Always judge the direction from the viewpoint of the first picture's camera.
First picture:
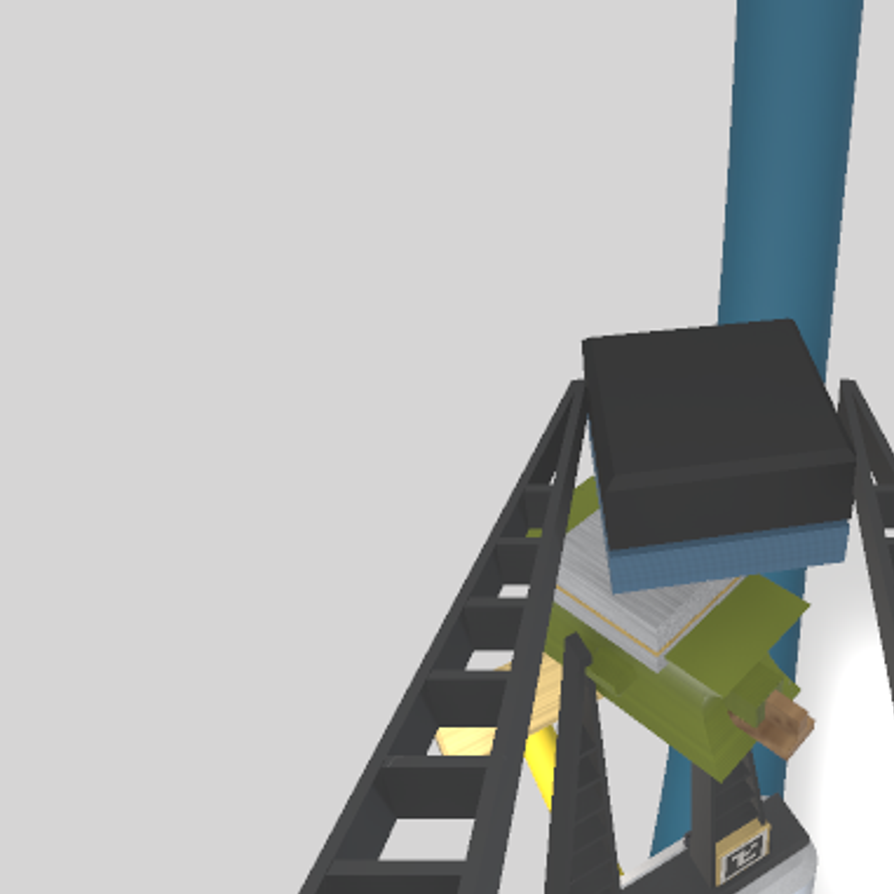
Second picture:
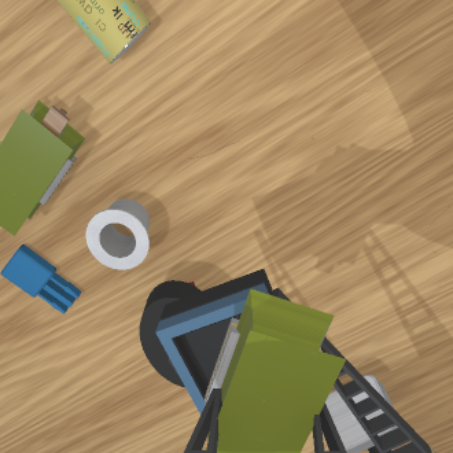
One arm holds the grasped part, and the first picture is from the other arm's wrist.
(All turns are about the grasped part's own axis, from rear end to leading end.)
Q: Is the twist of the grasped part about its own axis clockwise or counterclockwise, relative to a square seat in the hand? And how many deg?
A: 19° counterclockwise
